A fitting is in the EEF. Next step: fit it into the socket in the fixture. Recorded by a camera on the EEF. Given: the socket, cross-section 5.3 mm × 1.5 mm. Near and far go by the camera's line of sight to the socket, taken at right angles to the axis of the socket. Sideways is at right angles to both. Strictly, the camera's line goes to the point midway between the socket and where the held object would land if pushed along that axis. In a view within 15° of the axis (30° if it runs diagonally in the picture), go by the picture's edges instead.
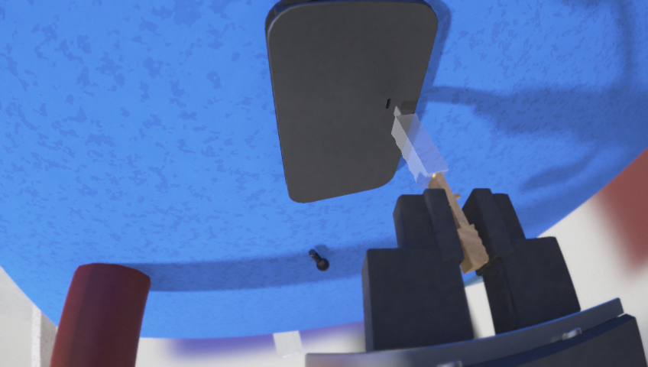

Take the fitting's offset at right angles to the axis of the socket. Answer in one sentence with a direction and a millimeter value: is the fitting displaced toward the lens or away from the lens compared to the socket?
It is displaced 1.5 mm away from the lens.
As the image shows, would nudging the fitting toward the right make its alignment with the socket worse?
Yes
